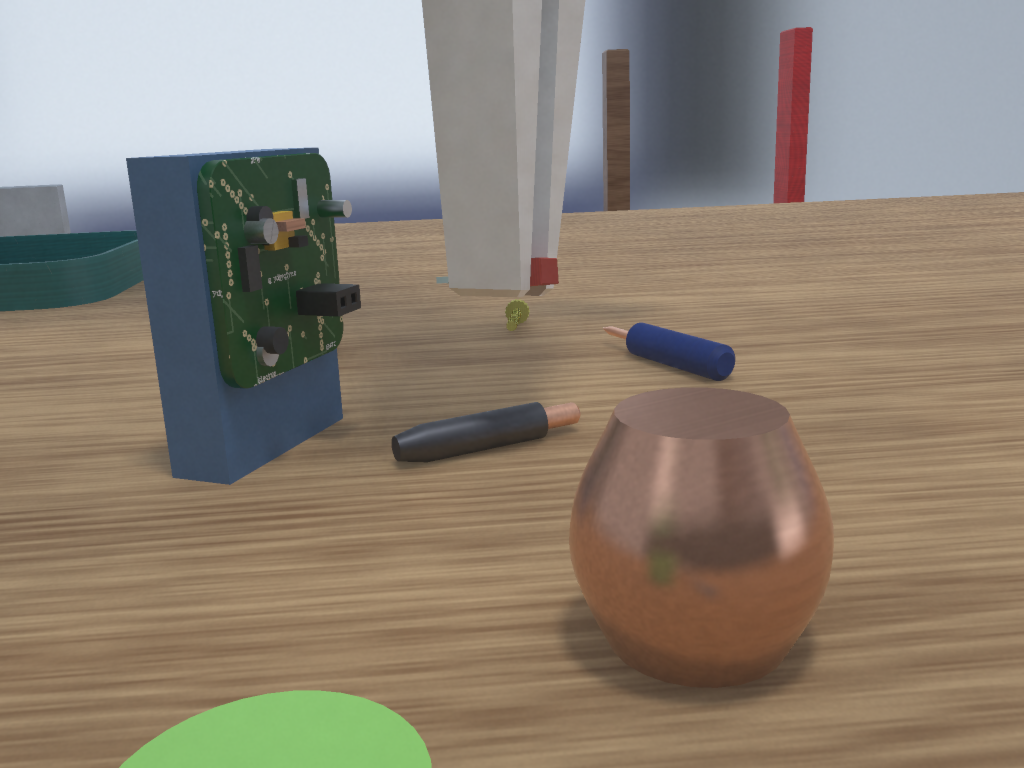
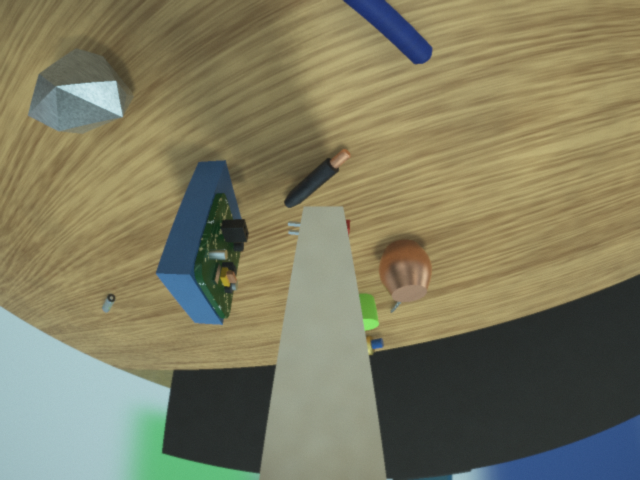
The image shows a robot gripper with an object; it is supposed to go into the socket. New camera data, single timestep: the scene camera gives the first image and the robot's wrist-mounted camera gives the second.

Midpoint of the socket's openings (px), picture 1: (349, 300)
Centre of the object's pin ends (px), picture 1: (442, 280)
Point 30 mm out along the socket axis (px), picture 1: (461, 304)
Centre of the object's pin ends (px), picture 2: (288, 227)
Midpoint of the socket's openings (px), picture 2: (245, 230)
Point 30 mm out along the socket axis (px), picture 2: (306, 230)
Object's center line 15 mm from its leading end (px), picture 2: (321, 230)
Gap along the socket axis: 22.1 mm
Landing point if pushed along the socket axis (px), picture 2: (241, 227)
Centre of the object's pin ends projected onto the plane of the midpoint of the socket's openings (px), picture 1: (362, 278)
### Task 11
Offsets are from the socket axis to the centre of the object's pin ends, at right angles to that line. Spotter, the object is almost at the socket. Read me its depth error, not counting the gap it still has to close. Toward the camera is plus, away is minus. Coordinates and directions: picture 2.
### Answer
+8.2 mm
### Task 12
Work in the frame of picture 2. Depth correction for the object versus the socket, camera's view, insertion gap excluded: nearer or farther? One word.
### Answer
farther
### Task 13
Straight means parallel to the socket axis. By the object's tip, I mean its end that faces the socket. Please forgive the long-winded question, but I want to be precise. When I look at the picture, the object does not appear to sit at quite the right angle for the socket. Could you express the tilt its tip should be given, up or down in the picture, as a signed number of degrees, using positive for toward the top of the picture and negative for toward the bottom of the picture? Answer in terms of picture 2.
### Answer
-6°
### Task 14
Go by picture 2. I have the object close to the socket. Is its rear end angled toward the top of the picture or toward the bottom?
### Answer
Bottom
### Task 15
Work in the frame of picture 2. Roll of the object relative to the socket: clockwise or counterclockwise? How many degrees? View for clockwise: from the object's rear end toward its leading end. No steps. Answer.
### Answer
9 degrees clockwise
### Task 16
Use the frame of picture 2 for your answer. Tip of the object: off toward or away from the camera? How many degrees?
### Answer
Away, 3°
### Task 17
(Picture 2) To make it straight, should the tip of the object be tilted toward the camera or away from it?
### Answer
The tip should be tilted 3° toward the camera.
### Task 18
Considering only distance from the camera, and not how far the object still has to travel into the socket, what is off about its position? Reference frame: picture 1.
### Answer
It is too far from the camera
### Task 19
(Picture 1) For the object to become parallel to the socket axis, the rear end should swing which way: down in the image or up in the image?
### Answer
Down
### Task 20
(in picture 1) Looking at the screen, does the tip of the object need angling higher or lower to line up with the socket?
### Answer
Higher
